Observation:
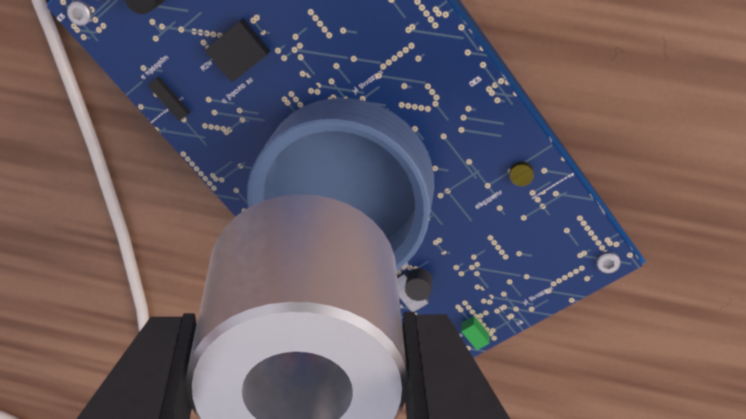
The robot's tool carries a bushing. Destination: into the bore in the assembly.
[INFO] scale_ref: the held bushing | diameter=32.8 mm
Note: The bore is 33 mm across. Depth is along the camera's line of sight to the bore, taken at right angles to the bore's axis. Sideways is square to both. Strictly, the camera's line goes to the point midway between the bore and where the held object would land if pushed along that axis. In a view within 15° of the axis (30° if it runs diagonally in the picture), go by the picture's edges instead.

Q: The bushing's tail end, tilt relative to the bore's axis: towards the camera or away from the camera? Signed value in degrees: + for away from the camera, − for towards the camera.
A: 2
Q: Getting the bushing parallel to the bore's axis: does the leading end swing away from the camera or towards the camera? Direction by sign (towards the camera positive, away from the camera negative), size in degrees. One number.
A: -2
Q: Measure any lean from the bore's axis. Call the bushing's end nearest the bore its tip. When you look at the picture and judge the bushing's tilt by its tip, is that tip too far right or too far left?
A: The tip is too far left.
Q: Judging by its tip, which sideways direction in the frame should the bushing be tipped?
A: Right
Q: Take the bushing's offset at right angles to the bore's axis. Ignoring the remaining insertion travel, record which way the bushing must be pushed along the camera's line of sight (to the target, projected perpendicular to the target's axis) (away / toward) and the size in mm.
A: Away, 3.0 mm
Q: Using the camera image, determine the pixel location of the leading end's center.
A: (303,273)
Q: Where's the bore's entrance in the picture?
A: (336,207)
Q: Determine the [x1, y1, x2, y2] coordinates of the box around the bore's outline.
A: [261, 134, 414, 273]
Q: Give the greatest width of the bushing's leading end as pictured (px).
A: 186
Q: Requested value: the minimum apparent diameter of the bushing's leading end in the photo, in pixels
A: 148
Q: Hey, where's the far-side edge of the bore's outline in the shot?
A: (312,267)
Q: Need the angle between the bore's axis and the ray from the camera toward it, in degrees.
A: 28
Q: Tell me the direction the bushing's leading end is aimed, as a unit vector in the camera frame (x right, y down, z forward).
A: [-0.04, -0.54, 0.84]
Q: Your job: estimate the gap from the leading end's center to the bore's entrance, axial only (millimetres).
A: 33.3
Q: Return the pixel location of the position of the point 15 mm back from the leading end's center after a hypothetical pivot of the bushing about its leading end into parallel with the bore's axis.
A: (283,321)
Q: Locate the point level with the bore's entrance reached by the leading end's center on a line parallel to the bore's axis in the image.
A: (336,193)
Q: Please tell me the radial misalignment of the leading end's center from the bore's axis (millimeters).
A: 3.2
